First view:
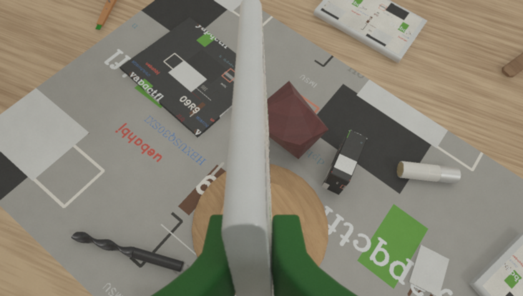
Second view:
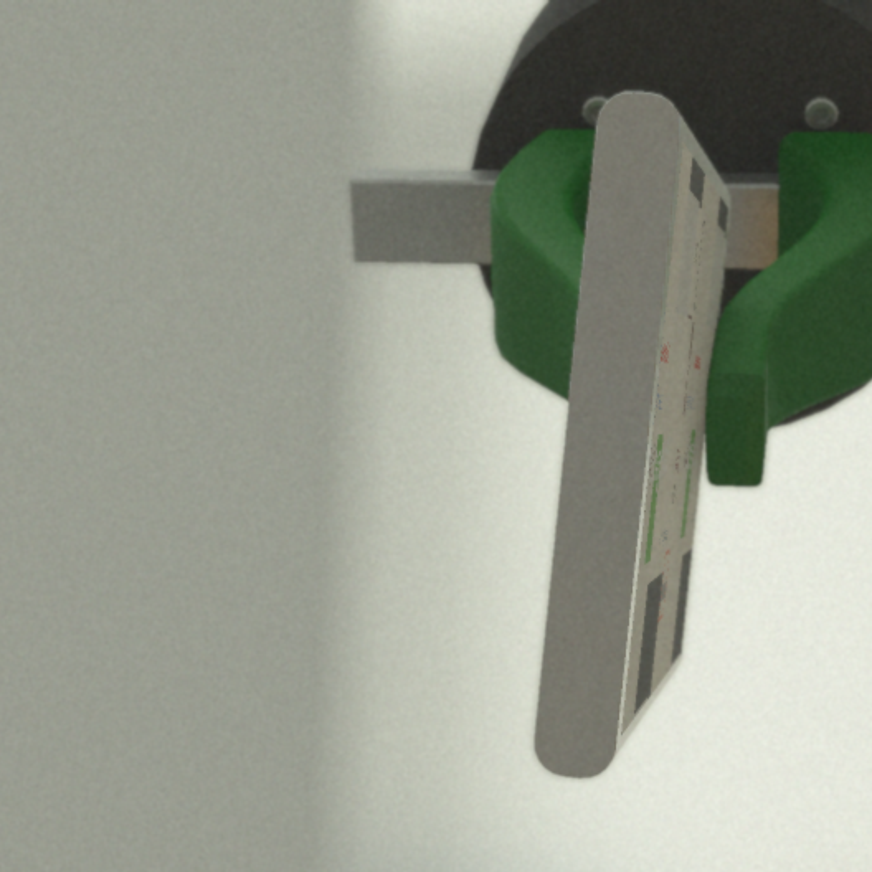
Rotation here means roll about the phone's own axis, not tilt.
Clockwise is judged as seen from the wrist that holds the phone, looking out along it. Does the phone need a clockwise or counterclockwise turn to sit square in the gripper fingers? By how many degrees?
Clockwise, 4°
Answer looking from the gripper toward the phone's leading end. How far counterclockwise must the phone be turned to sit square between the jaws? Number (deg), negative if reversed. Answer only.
-4
